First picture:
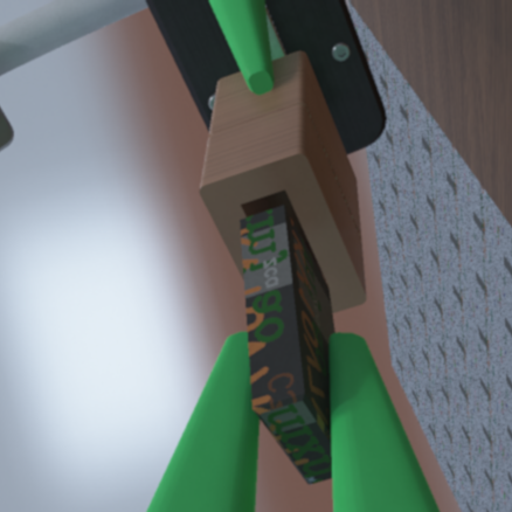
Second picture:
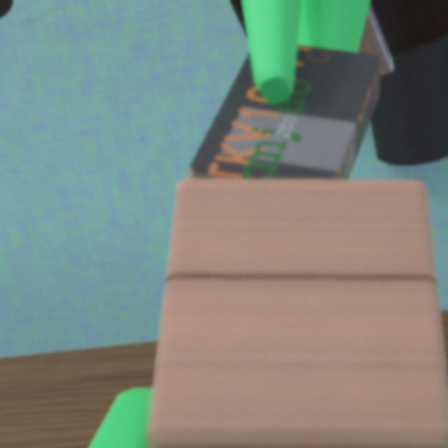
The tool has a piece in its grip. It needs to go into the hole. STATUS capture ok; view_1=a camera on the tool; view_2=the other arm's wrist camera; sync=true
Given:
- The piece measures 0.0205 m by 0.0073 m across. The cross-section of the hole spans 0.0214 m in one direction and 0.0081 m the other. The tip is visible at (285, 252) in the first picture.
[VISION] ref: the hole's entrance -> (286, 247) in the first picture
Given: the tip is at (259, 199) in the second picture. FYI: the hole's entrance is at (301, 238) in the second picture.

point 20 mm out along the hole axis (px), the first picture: (284, 315)
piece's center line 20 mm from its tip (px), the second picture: (293, 123)
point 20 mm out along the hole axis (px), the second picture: (302, 151)
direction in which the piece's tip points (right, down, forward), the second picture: [-0.22, 0.67, -0.70]
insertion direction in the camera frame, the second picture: [0.01, 0.70, -0.72]
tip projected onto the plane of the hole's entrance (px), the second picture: (257, 252)
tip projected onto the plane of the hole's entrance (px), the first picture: (286, 214)
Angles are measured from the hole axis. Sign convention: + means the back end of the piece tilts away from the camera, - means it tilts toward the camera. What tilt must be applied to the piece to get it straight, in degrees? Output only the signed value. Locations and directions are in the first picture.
-12
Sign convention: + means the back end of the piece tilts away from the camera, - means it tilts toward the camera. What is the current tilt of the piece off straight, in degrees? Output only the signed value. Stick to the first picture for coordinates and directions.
+12
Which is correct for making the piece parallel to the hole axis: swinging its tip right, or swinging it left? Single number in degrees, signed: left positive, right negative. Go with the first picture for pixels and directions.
-5
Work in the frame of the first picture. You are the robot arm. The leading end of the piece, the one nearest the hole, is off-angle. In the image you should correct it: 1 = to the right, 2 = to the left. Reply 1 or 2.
1
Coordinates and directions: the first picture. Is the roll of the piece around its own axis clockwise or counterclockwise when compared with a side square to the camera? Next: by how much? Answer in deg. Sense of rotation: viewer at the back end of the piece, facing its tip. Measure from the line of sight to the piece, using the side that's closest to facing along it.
counterclockwise, 17°
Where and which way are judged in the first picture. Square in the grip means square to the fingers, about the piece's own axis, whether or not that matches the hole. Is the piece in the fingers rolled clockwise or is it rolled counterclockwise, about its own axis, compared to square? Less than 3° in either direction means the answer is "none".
counterclockwise
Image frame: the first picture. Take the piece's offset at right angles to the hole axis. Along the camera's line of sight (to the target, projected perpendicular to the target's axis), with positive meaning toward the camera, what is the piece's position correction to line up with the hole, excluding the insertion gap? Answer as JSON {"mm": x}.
{"mm": -6.6}
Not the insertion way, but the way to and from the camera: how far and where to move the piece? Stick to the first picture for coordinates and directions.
6.6 mm farther from the camera
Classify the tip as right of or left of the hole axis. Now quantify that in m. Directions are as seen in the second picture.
left, 0.0060 m
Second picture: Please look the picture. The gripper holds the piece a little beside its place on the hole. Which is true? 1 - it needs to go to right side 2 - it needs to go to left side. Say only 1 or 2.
1
